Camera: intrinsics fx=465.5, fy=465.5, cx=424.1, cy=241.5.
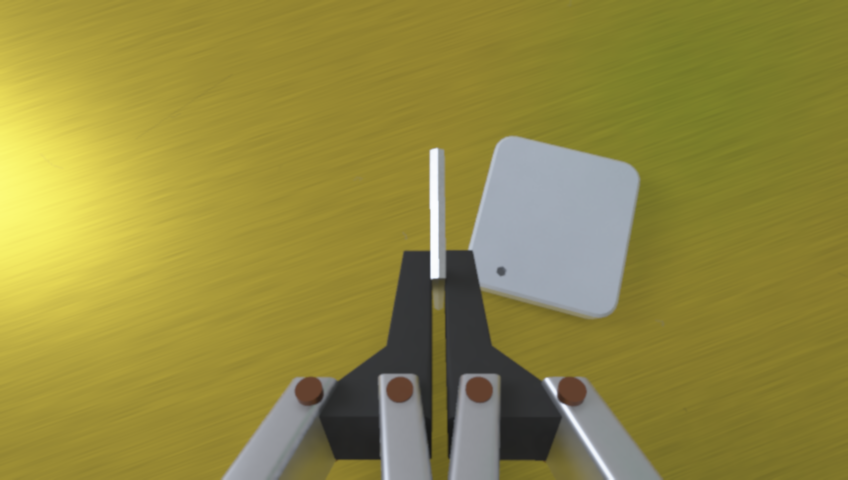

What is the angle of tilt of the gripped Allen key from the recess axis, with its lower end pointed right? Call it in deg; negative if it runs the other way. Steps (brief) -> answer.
Lower end at [438, 305]
50 mm back along its center line: [438, 286]
If it were straight, that would be at [438, 286]
The difference has a component of 0.0 px right
At about 4.0 px/mm, that's 0.0 / 4.0 = 0.0 mm
Its top leans asin(0.0 / 50) = 0° that way
So: 0
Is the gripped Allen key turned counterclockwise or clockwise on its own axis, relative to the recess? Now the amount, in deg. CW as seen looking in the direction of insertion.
16° counterclockwise
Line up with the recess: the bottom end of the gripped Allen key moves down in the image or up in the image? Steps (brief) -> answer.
Lower end at [438, 305], recess at [501, 271]
Gap along the axis ≈ 0.1 mm
Pushed straight in, it lands at [438, 305]
Its miss has a component of 34.0 px down in the image
Scale that way ≈ 2.79 px/mm
Offset = 34.0 / 2.79 = 12.2 mm
So: up
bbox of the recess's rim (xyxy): [496, 266, 506, 276]
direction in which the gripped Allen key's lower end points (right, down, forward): [0.03, 0.23, 0.97]
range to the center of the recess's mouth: 17.0 cm
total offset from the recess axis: 25.8 mm
